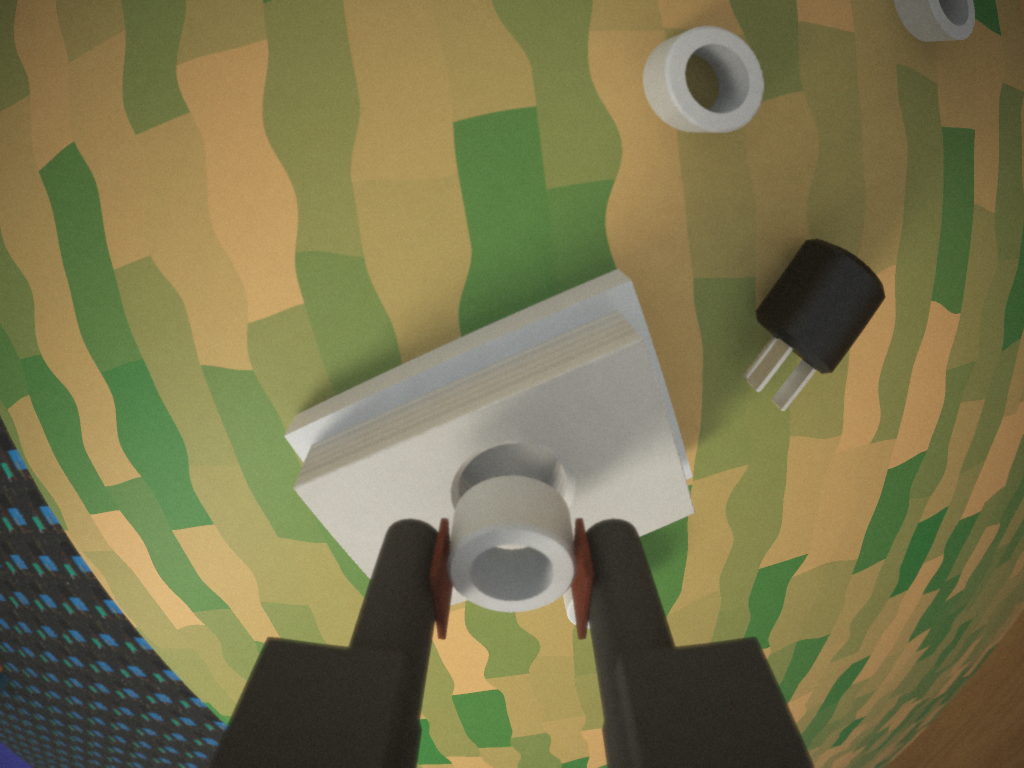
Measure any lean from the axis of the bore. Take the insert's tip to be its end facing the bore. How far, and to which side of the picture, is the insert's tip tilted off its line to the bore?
5° to the right
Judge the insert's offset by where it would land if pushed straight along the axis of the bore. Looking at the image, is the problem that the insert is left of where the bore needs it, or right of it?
It's left of it.
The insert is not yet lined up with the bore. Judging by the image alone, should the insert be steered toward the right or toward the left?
Toward the right
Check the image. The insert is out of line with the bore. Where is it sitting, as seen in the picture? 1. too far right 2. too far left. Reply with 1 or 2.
2
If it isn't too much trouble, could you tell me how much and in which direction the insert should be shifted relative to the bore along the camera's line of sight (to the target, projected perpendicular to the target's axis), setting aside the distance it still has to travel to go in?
0.8 mm away from the camera
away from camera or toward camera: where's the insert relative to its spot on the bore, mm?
toward camera, 0.8 mm
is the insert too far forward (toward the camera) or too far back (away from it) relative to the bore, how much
too far forward, 0.8 mm
